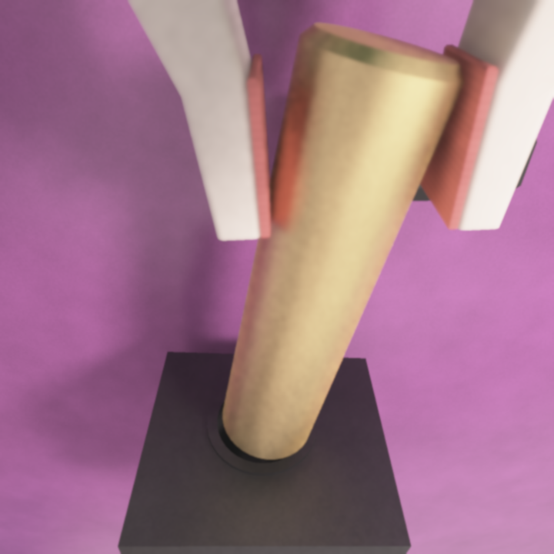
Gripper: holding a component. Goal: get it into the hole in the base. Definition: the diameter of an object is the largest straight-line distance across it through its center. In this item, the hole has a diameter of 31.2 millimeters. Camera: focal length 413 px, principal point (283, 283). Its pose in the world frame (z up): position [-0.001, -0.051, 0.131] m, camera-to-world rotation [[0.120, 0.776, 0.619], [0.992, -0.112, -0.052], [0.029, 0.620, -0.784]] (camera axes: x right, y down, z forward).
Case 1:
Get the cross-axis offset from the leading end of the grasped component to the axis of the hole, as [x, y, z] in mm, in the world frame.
[-0.1, -0.7, -5.8]
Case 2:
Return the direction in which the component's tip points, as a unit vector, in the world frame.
[0.95, -0.32, 0.01]
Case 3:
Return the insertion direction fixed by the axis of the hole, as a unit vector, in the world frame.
[0.98, -0.20, 0.00]
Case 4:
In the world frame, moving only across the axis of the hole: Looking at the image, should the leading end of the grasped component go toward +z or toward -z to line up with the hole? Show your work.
Move to the right ≈ -1.1 mm, along [0.20, 0.98, 0.07]
Move further from the camera ≈ 5.7 mm, along [0.01, 0.07, -1.00]
z: -1.1 × 0.07 + 5.7 × -1.0 = -5.8 mm
Answer: -z
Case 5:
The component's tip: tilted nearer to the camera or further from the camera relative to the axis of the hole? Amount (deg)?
1° nearer
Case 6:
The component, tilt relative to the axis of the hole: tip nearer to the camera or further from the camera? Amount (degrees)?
1° nearer
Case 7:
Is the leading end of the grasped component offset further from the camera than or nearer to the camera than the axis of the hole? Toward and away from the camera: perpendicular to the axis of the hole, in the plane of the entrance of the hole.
nearer
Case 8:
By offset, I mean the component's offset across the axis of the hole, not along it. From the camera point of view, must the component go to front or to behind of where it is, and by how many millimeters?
To behind, 5.7 mm
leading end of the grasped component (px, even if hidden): (266, 420)
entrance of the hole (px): (262, 419)
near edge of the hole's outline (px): (258, 463)
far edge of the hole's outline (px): (266, 383)
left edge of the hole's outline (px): (217, 415)
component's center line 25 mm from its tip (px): (282, 369)
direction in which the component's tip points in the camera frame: [-0.21, 0.77, 0.60]
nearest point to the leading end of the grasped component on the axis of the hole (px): (264, 405)
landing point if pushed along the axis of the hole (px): (264, 435)
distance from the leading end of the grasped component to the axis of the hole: 5.8 mm
